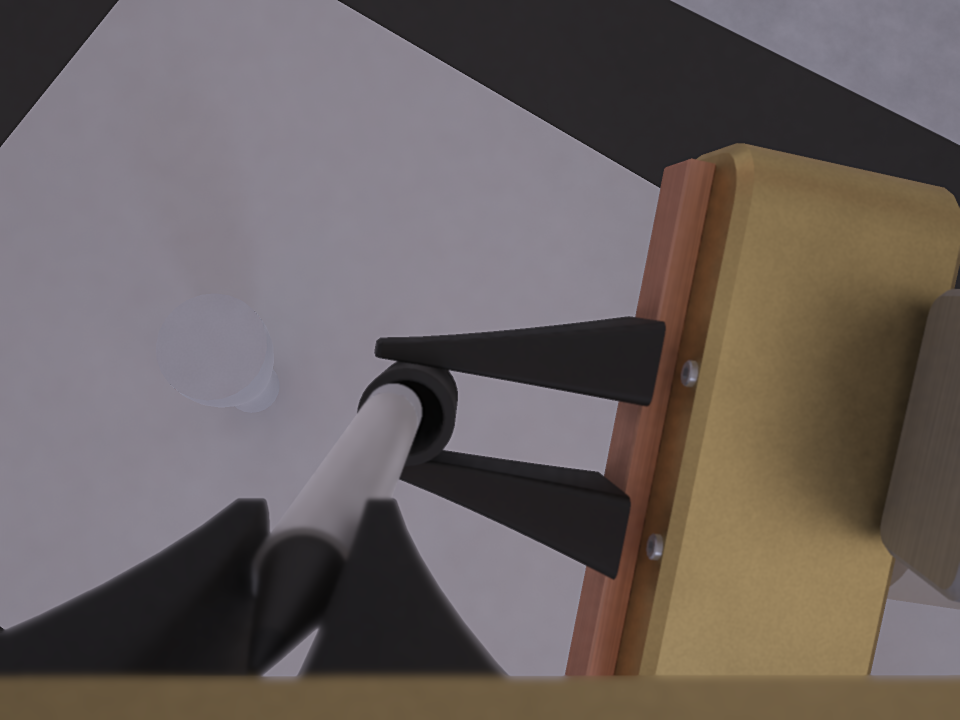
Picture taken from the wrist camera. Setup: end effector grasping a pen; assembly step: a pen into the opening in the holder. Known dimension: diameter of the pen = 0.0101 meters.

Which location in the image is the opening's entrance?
(406, 417)
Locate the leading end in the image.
(394, 410)
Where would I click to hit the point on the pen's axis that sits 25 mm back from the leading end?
(377, 441)
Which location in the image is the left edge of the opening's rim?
(368, 417)
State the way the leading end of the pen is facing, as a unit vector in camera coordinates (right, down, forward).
[0.01, -0.14, 0.99]
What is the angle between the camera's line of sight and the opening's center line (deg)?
8.2
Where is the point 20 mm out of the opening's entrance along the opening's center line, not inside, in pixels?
(397, 433)
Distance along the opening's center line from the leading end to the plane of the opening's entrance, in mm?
Unclear when looking along the axis: about 0 to 11 mm. A look from the side would help.
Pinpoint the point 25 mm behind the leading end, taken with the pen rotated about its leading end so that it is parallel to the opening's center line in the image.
(381, 429)
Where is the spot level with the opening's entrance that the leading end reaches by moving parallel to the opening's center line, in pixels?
(394, 410)
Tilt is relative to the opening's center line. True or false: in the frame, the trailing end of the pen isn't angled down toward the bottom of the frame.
False
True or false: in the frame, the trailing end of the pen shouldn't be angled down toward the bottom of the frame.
True
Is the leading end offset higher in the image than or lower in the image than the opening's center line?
Higher
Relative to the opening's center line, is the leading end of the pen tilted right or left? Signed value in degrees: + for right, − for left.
1.3
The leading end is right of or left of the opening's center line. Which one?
Left
